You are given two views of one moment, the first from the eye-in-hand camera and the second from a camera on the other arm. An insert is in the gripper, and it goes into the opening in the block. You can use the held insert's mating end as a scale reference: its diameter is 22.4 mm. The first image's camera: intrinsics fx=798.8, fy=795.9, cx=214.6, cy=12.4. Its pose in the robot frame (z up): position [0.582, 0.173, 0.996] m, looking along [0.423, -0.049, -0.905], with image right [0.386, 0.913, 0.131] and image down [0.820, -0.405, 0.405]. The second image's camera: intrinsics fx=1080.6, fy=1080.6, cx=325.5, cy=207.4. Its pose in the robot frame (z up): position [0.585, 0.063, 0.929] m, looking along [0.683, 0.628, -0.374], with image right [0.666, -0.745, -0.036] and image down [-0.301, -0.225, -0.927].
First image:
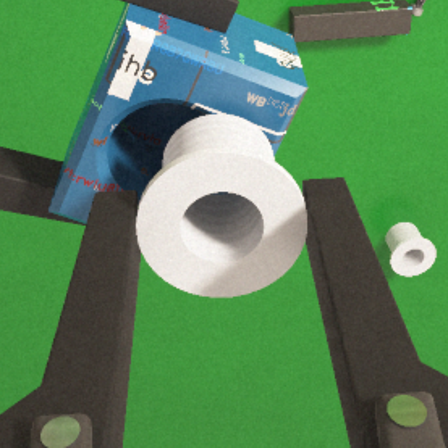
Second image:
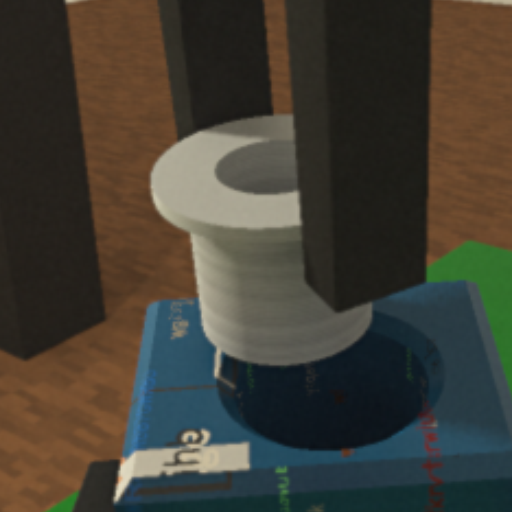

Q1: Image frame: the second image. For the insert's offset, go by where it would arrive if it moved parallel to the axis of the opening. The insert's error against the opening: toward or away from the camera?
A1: Away

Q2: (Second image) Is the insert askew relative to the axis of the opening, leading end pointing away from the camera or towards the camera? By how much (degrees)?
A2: Towards, 1 degree

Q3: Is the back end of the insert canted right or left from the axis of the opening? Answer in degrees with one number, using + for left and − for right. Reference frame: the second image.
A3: 0
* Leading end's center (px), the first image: (218, 163)
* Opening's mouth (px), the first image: (166, 161)
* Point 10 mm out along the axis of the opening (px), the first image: (164, 187)
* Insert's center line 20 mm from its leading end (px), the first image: (221, 222)
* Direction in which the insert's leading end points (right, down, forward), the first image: [-0.03, -0.35, 0.94]
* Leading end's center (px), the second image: (287, 313)
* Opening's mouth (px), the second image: (330, 372)
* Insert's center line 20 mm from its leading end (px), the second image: (276, 178)
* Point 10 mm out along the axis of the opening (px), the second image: (326, 306)
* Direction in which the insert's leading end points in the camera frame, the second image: [0.05, 0.87, 0.48]
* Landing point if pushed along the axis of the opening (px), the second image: (289, 330)
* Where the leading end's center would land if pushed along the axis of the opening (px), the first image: (218, 156)

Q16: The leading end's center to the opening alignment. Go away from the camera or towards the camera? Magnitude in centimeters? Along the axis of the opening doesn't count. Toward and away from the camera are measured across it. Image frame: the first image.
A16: Away, 0.13 cm

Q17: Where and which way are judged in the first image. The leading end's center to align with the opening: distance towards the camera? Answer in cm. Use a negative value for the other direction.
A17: -0.13
